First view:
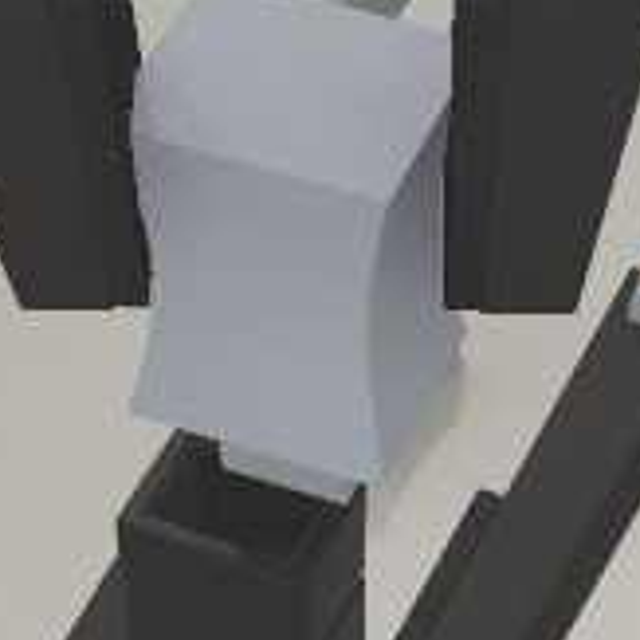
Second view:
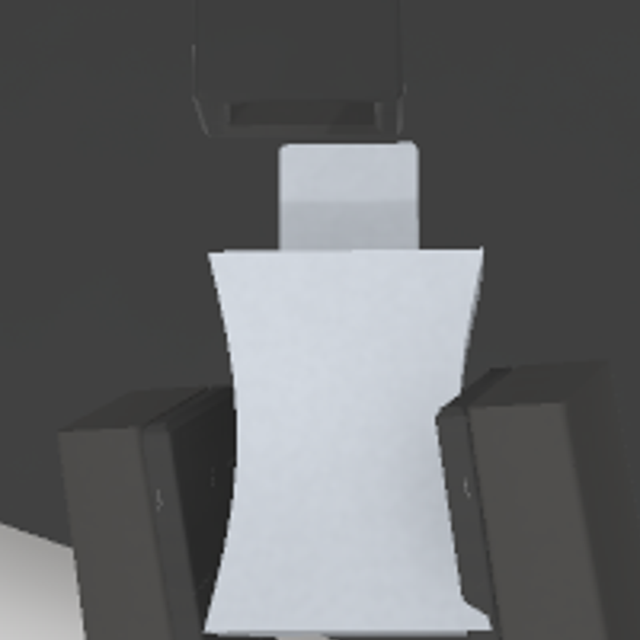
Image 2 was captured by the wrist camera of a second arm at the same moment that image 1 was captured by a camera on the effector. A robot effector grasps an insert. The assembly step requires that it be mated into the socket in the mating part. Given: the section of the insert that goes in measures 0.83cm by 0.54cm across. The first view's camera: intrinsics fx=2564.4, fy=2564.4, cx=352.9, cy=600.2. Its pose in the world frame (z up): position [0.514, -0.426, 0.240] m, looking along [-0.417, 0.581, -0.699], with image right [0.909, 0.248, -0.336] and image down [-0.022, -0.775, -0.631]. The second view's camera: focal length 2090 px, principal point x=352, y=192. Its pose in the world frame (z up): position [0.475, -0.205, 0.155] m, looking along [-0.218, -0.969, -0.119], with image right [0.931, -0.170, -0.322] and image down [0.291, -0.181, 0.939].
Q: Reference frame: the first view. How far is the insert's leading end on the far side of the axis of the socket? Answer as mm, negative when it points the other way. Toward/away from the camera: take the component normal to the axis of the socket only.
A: 0.6
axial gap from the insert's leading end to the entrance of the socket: 2.9 mm
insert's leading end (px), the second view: x=350, y=154
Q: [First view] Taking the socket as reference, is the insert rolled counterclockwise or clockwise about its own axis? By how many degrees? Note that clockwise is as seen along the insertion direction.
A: 1.7° counterclockwise
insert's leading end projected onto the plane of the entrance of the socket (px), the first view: x=302, y=488
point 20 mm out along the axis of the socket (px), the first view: x=229, y=257
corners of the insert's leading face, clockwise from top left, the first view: x=259, y=411, x=377, y=446, x=345, y=504, x=225, y=468
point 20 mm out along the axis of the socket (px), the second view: x=300, y=437
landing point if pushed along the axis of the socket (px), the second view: x=349, y=109
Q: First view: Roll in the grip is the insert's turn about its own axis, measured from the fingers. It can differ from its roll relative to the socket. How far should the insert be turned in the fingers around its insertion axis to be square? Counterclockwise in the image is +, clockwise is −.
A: 21.1°
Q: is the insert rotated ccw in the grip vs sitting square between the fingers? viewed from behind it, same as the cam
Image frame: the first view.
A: no
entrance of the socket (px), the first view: x=241, y=497
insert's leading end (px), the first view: x=301, y=457
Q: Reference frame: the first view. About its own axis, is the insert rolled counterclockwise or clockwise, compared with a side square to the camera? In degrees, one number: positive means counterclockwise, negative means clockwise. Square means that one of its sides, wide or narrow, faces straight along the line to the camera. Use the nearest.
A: -23.4
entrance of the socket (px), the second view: x=300, y=118
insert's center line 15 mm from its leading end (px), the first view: x=298, y=276
